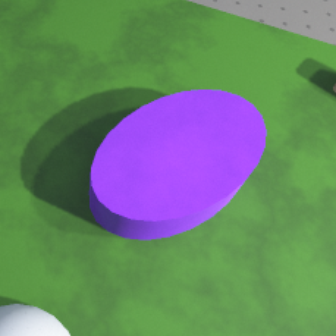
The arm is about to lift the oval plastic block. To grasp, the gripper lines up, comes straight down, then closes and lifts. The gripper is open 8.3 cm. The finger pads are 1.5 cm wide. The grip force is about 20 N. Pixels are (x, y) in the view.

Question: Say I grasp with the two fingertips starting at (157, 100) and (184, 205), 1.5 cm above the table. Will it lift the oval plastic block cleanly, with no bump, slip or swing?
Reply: No
